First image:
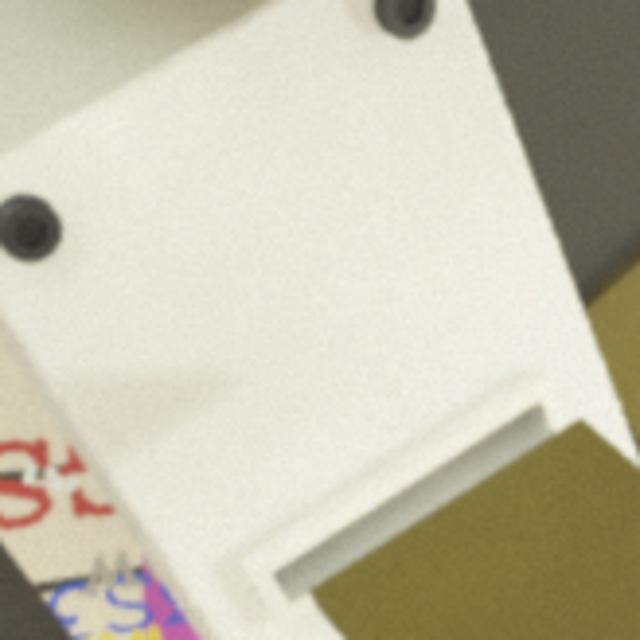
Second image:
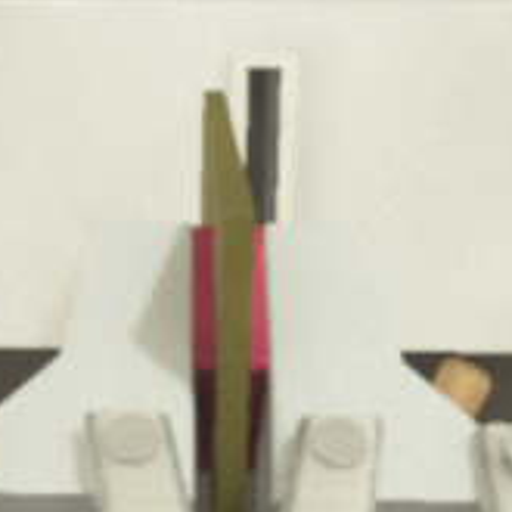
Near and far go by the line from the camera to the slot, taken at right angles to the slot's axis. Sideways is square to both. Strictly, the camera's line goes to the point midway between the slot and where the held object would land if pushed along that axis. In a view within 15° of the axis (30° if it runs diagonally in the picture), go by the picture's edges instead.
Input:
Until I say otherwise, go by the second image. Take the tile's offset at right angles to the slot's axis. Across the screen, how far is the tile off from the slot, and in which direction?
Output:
7 mm to the left
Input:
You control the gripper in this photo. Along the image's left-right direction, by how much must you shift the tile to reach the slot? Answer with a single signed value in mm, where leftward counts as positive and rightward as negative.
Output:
-7 mm
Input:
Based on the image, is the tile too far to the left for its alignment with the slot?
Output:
Yes
